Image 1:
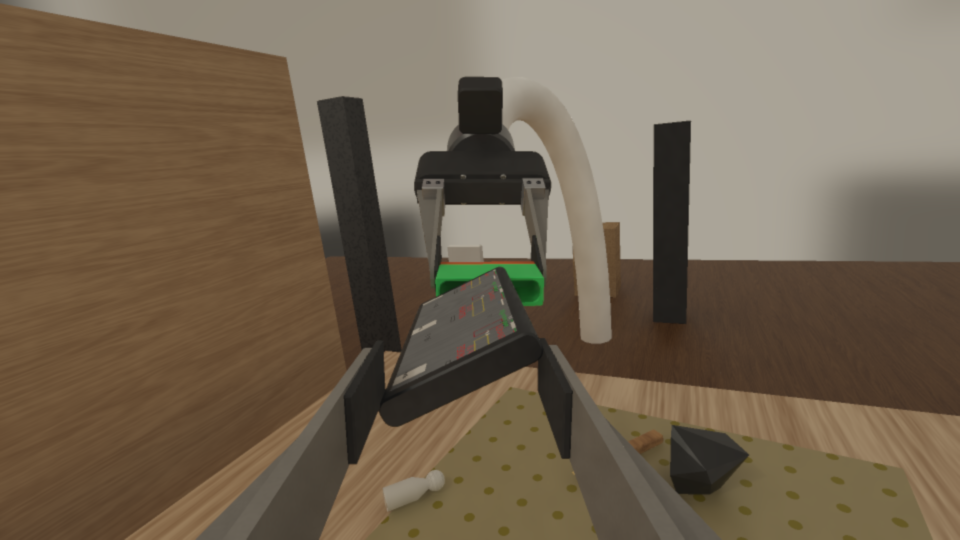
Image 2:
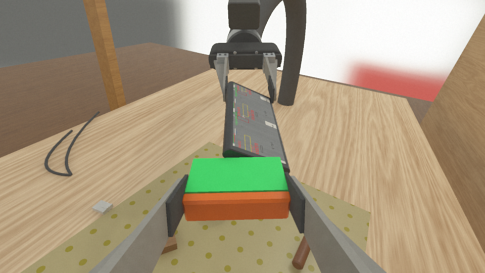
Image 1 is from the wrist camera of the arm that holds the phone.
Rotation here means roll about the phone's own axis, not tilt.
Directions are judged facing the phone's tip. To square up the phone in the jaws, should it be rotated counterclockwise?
Yes
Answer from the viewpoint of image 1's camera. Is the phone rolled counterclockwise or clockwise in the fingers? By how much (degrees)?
Counterclockwise, 25.8°
